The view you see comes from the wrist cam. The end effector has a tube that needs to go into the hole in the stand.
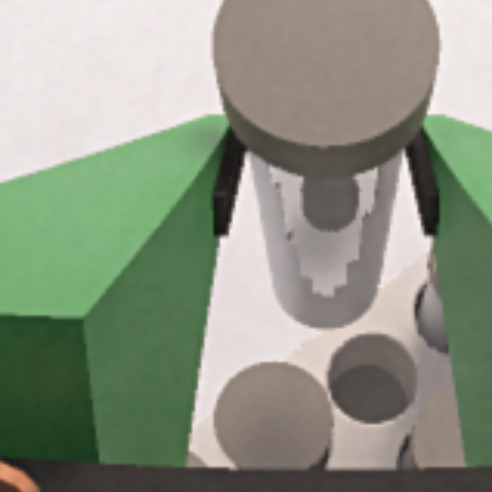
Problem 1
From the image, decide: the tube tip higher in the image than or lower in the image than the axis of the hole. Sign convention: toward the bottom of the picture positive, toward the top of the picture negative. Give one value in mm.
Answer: -6.8

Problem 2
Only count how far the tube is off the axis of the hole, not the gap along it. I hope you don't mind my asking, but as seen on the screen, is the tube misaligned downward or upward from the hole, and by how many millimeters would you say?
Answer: Upward, 6.8 mm

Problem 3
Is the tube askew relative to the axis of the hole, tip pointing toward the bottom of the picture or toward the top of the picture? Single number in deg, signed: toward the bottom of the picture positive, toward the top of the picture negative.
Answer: 0

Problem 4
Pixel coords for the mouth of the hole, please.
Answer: [373, 379]

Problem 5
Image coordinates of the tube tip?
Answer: [325, 278]

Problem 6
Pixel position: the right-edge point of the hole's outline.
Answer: [418, 378]

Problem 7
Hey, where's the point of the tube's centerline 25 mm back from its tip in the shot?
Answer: [325, 241]

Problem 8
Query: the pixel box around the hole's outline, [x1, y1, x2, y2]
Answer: [327, 335, 418, 423]

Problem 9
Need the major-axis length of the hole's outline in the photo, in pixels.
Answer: 91

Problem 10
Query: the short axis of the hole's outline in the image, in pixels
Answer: 88

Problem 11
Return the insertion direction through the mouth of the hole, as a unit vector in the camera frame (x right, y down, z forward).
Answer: [0.00, 0.45, 0.89]

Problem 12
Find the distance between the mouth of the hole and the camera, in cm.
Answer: 29.1 cm

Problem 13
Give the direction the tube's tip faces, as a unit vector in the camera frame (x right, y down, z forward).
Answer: [0.00, 0.45, 0.89]

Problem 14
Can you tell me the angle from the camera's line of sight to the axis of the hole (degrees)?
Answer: 10

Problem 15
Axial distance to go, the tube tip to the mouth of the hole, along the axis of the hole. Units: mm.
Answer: Unclear from nearly end-on: roughly 70 to 100 mm. A look from the side would help.

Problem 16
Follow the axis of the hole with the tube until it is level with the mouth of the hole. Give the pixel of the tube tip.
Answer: [325, 355]
